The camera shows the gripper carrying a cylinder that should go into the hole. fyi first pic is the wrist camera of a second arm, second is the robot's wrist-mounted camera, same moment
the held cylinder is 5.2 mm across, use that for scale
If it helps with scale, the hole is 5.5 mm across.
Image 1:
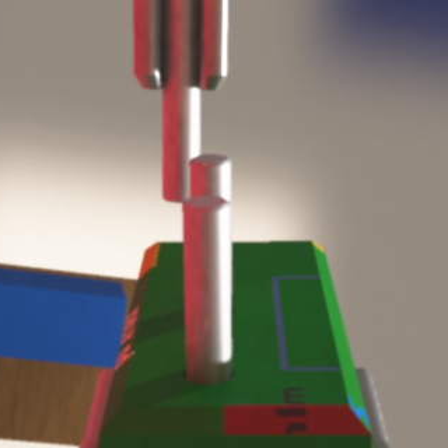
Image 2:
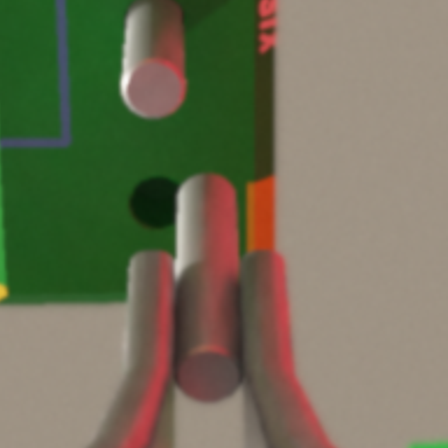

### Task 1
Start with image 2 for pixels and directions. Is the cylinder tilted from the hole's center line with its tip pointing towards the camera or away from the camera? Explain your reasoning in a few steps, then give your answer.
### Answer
Tip at [207, 197]
20 mm back along its center line: [208, 315]
If it were straight, that would be at [213, 291]
The difference has a component of 24.9 px away from the camera
At about 11.53 px/mm, that's 24.9 / 11.53 = 2.2 mm
Its rear end leans asin(2.2 / 20) = 6° that way, so its tip points towards the camera
Final answer: Towards

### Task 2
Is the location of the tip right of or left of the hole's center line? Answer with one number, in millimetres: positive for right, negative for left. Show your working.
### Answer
Tip at [207, 197], hole at [158, 203]
Gap along the axis ≈ 11.2 mm
Pushed straight in, it lands at [204, 154]
Its miss has a component of 47.1 px right
Scale that way ≈ 10.29 px/mm
Offset = 47.1 / 10.29 = 4.6 mm
Final answer: 4.6

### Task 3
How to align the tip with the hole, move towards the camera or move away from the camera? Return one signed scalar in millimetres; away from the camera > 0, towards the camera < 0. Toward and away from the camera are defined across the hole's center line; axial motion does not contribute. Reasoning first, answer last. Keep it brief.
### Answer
Image 2: tip at [207, 197], hole at [158, 203]
Image 1: tip at [180, 199], hole at [214, 262]
Let g be the gap along the axis, d the offset away from image 2's camera, and s the offset to the right in image 2
s ≈ 4.6 mm
In image 2 it looks -0.6 mm out along the axis: 0.37 g + 0.93 d - 0.04 s = -0.6
In image 1 it looks 8.8 mm out along the axis: 0.94 g + 0.35 d = 8.8
Solving: g = 11.2 mm, d = -4.9 mm
Final answer: 4.9

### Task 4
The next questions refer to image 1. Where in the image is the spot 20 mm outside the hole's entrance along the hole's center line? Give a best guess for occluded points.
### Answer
[212, 130]

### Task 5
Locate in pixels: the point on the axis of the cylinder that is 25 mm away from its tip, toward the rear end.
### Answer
[181, 15]

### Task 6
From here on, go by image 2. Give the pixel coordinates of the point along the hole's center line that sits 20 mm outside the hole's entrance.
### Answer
[157, 289]

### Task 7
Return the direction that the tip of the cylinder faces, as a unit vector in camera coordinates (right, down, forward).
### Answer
[0.01, -0.43, 0.90]

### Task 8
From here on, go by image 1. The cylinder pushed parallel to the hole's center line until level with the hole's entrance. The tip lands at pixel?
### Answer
[182, 274]

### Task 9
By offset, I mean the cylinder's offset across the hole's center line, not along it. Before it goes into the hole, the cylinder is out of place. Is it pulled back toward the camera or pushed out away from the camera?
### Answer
Pulled back

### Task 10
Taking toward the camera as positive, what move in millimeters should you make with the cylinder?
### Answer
-4.8 mm

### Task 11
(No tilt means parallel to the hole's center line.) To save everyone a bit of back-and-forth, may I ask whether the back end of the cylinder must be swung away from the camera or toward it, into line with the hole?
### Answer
Toward

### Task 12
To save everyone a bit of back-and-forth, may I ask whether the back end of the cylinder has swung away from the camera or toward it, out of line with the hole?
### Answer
Away
